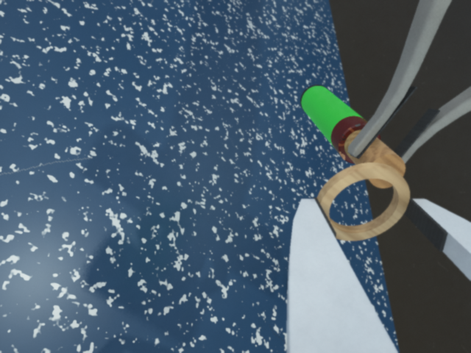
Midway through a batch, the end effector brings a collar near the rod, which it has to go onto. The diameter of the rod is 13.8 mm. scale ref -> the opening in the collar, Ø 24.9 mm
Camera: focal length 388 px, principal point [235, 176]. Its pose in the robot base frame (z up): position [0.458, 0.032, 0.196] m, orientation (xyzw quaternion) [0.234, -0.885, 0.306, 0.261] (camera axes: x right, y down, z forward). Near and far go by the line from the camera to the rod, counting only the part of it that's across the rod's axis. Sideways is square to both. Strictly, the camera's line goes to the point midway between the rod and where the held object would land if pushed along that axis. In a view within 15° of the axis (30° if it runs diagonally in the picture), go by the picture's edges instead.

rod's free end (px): [386, 171]
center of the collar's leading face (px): [359, 200]
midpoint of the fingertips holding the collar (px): [360, 205]
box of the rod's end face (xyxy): [368, 154, 405, 188]
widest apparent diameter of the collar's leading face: 94 px
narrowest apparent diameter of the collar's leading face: 66 px
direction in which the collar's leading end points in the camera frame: [-0.10, -0.57, 0.81]
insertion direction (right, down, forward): [-0.06, -0.42, 0.90]
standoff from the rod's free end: 7.0 mm
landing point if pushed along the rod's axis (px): [353, 191]
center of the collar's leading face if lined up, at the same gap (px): [395, 179]
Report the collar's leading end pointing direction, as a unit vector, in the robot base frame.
[0.15, -0.92, -0.37]
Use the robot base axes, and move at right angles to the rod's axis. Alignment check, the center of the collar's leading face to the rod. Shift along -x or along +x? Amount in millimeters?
3.7 mm -x
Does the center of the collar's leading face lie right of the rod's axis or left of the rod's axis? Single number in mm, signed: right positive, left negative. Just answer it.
-13.9
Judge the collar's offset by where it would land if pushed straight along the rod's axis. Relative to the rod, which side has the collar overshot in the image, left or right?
Left
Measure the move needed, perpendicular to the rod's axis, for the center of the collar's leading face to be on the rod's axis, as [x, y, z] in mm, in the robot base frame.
[-3.7, -6.4, 12.0]
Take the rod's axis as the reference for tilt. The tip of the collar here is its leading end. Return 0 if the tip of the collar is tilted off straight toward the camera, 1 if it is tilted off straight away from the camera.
0
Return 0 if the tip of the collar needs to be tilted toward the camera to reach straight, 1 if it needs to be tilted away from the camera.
1
